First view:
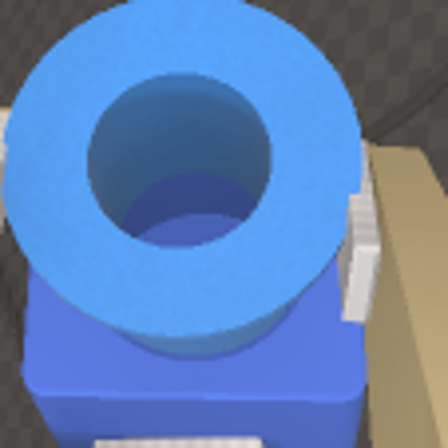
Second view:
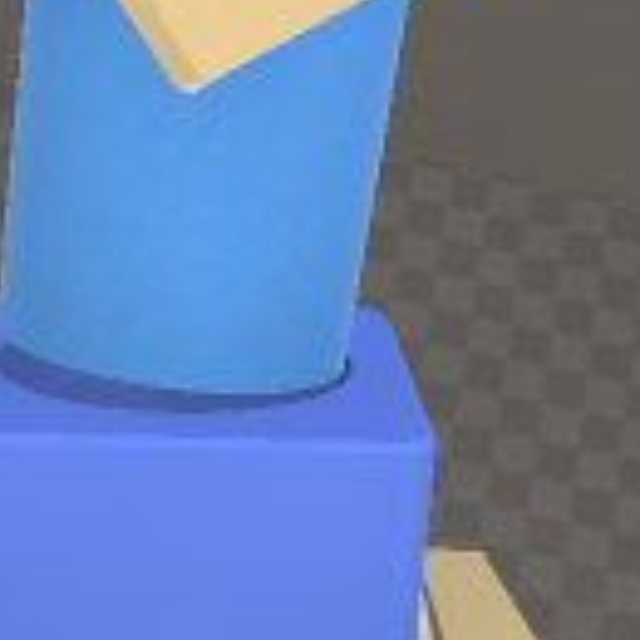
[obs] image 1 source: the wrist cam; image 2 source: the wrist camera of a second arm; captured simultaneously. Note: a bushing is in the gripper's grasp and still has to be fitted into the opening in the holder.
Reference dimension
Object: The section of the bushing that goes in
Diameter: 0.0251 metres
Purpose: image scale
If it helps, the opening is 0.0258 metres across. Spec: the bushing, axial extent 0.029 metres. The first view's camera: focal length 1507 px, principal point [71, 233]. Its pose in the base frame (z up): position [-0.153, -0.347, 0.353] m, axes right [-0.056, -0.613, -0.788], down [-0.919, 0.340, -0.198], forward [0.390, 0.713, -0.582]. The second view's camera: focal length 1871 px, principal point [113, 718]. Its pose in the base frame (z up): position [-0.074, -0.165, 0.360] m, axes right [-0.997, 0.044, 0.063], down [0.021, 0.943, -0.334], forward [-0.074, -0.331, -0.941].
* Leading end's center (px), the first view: [194, 245]
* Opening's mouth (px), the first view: [195, 252]
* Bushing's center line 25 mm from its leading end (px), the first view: [181, 174]
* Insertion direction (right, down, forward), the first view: [0.13, 0.38, 0.92]
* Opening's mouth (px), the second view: [172, 361]
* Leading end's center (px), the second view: [170, 341]
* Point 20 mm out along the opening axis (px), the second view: [180, 68]
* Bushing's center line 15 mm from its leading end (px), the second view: [199, 125]
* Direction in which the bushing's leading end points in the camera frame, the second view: [-0.12, 0.89, 0.43]
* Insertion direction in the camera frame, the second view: [-0.01, 0.90, 0.43]
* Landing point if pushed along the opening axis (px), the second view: [169, 361]
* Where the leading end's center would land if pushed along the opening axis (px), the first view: [195, 250]
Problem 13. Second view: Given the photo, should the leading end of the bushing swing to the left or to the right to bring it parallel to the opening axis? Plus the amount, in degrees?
Right, 6.0°
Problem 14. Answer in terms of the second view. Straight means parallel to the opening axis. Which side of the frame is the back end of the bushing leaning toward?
Right
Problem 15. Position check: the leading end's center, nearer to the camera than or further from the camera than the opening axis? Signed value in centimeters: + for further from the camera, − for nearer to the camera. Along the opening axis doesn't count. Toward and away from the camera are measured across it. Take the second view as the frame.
0.00
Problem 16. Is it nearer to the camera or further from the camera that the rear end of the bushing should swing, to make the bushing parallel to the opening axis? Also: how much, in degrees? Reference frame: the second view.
Nearer, 0.2°
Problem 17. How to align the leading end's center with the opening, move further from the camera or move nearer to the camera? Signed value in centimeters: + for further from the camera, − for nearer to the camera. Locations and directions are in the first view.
-0.02
